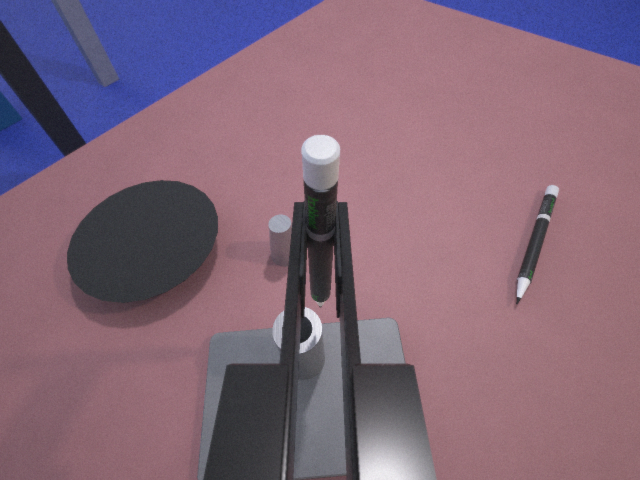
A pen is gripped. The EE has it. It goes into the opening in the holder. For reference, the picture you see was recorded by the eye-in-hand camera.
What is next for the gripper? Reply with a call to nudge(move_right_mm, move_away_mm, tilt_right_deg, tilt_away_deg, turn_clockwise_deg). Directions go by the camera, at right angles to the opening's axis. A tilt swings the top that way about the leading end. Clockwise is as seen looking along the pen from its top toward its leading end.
nudge(-15.4, -2.3, -1, 7, 0)
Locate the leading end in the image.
x=320, y=306
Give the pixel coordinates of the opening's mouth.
x=297, y=329
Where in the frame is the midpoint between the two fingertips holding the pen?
x=320, y=221
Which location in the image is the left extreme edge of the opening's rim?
x=282, y=331
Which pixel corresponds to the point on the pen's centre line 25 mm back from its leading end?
x=320, y=291
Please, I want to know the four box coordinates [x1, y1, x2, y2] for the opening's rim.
[281, 314, 312, 344]
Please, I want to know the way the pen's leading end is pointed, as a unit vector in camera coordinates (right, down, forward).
[0.00, 0.48, 0.88]
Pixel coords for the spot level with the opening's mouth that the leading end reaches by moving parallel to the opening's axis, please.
x=321, y=320
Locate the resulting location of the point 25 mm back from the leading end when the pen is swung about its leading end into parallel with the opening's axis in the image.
x=318, y=285
